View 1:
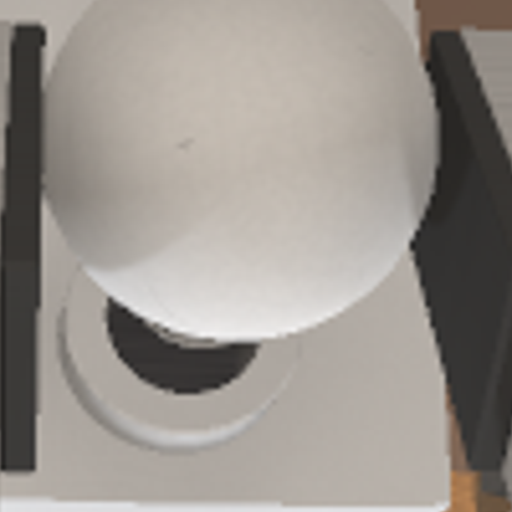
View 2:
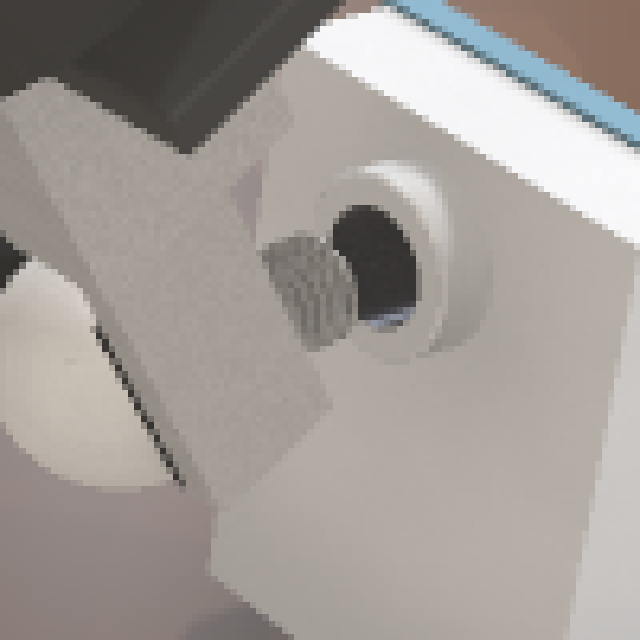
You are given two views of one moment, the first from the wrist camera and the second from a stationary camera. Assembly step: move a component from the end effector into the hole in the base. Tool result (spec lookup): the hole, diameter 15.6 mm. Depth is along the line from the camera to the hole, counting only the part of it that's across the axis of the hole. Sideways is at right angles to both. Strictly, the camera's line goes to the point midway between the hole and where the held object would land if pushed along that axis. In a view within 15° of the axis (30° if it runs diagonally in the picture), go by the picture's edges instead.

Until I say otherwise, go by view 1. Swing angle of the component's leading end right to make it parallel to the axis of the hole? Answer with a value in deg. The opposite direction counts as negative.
-3
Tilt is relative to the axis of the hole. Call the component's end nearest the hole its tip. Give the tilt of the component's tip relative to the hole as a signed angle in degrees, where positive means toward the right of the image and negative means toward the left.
+3°
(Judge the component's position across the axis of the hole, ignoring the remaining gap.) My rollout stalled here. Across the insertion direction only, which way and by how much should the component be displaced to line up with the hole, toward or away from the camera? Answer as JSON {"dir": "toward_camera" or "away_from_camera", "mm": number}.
{"dir": "toward_camera", "mm": 1.0}
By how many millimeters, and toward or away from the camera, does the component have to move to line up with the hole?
1.0 mm toward the camera.
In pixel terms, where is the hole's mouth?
(185, 317)
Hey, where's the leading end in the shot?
(200, 280)
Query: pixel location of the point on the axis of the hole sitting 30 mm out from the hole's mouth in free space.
(239, 201)
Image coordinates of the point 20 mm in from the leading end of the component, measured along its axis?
(222, 199)
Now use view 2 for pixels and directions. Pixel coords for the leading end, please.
(318, 288)
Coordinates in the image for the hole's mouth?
(373, 267)
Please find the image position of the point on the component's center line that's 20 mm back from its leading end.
(193, 332)
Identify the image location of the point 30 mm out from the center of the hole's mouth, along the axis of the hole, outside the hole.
(175, 324)
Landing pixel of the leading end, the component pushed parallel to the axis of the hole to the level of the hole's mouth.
(371, 273)
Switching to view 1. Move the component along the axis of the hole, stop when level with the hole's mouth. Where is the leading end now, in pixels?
(187, 308)
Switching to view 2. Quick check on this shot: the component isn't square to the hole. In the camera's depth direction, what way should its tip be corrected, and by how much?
Toward the camera, 3°
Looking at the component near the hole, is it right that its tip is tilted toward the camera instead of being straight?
No
